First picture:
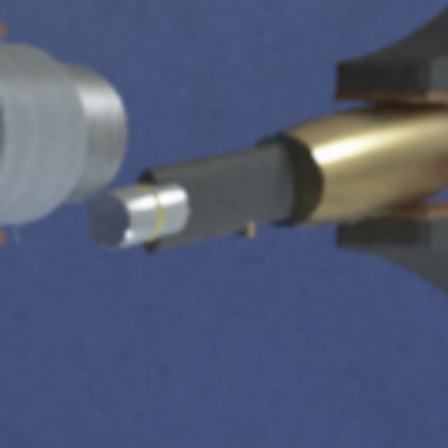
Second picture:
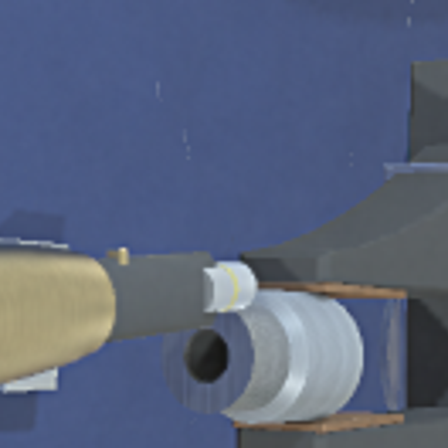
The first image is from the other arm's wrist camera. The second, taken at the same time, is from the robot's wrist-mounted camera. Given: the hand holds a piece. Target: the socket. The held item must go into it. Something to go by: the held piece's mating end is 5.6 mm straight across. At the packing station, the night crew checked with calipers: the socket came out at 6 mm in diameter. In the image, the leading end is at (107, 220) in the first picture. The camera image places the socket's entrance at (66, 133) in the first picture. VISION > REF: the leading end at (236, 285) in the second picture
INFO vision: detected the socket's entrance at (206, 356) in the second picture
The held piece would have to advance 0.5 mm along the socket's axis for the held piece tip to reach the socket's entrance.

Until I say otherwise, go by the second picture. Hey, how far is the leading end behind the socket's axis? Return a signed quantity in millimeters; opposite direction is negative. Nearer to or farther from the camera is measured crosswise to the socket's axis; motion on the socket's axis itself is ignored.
-4.3
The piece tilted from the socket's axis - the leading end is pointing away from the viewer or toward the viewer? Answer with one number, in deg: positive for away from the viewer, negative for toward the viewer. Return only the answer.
5
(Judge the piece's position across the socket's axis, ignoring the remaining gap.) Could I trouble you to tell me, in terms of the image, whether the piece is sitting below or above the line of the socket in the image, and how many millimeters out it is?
Above, 8.4 mm
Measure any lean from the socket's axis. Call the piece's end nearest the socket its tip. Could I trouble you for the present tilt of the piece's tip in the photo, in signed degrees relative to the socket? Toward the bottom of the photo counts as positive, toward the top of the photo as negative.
-5°
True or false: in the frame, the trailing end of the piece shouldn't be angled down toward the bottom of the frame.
True
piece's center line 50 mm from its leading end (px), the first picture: (348, 165)
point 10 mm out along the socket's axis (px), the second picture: (155, 356)
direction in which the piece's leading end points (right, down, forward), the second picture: [0.59, -0.07, 0.80]
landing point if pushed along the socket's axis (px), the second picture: (238, 286)
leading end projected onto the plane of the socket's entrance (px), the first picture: (105, 220)
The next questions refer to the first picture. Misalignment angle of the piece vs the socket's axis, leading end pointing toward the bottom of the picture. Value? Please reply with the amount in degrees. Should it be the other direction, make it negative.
5
